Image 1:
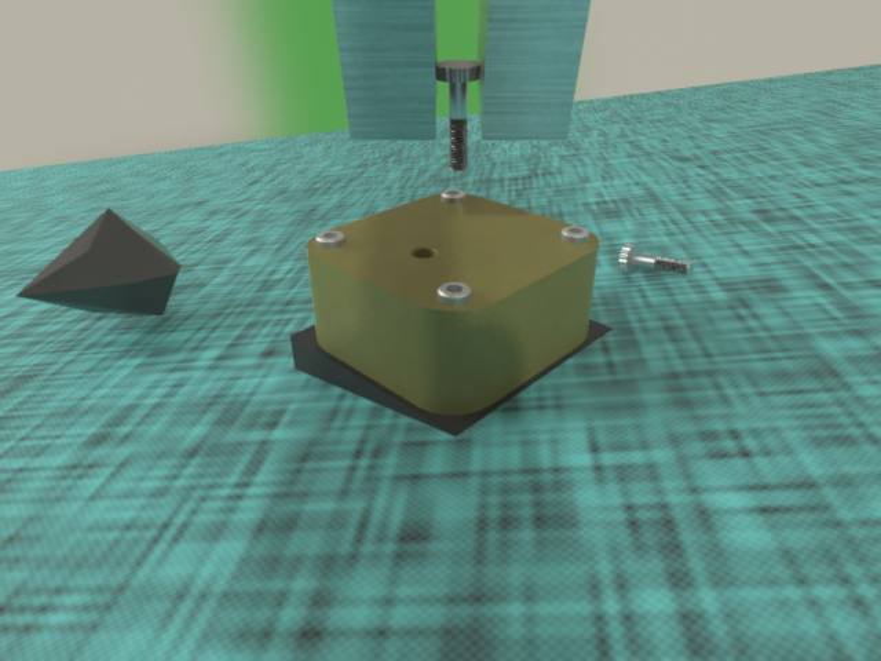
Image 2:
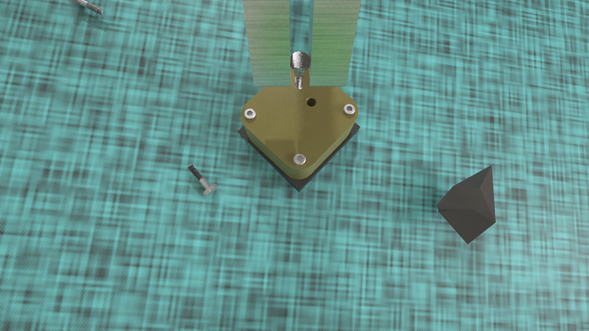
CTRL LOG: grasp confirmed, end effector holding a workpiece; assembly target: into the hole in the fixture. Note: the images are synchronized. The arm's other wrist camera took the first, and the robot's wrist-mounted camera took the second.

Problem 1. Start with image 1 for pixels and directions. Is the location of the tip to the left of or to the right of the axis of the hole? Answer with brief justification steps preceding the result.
Tip at (458, 168), hole at (423, 252)
Gap along the axis ≈ 14.6 mm
Pushed straight in, it lands at (457, 250)
Its miss has a component of 34.1 px to the right
Scale that way ≈ 5.71 px/mm
Offset = 34.1 / 5.71 = 6.0 mm
Final answer: Right

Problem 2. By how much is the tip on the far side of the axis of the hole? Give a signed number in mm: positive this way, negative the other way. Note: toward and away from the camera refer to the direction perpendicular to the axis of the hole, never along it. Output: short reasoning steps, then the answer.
Image 1: tip at (458, 168), hole at (423, 252)
Image 2: tip at (298, 86), hole at (311, 102)
Let g be the gap along the axis, d the offset away from image 1's camera, and s the offset to the right in image 1
s ≈ 6.0 mm
In image 1 it looks 13.6 mm out along the axis: 0.92 g + 0.4 d - 0.01 s = 13.6
In image 2 it looks 5.5 mm out along the axis: 0.47 g - 0.87 d - 0.12 s = 5.5
Solving: g = 14.5 mm, d = 0.7 mm
Final answer: 0.7

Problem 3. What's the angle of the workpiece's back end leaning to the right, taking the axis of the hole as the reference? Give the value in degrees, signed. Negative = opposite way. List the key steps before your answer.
Tip at (458, 168)
10 mm back along its center line: (458, 106)
If it were straight, that would be at (459, 106)
The difference has a component of 1.1 px to the left
At about 6.38 px/mm, that's 1.1 / 6.38 = 0.2 mm
Its back end leans asin(0.2 / 10) = 1° that way, so its tip points to the right
Final answer: -1
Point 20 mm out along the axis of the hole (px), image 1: (421, 137)
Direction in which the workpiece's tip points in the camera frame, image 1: [0.02, 0.85, 0.53]
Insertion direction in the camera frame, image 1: [0.00, 0.87, 0.50]
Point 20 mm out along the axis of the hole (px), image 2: (314, 76)
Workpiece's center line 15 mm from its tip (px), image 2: (299, 62)
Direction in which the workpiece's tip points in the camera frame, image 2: [-0.02, 0.30, 0.95]
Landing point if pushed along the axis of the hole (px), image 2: (298, 103)
